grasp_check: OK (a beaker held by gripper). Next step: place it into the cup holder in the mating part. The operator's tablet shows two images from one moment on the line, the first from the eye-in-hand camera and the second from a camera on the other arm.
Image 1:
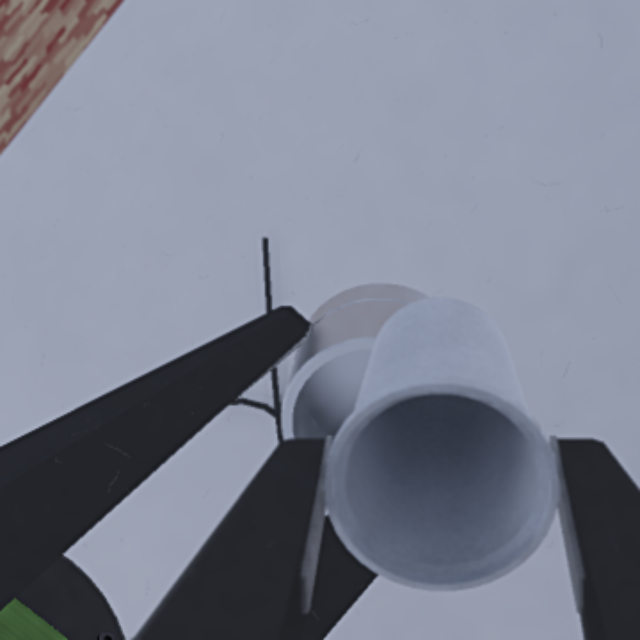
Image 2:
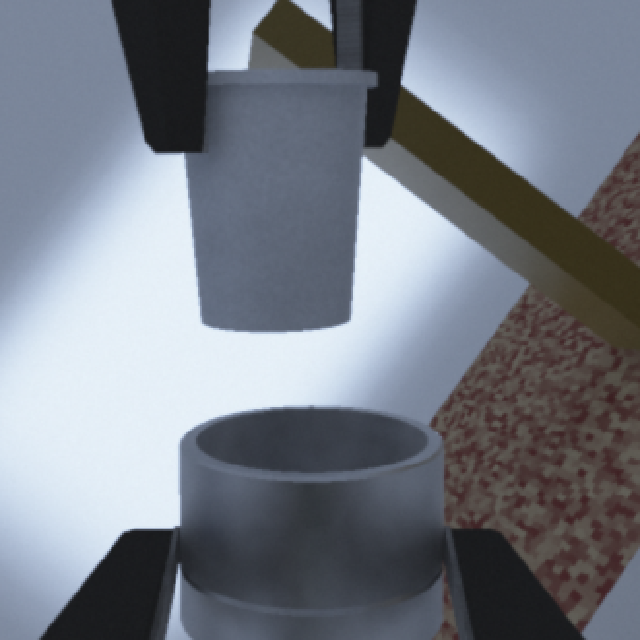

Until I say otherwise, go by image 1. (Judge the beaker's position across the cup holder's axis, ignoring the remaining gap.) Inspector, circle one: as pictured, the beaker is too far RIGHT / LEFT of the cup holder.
Right

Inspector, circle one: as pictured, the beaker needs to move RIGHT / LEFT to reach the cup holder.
Left

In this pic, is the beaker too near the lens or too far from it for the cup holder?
Too near
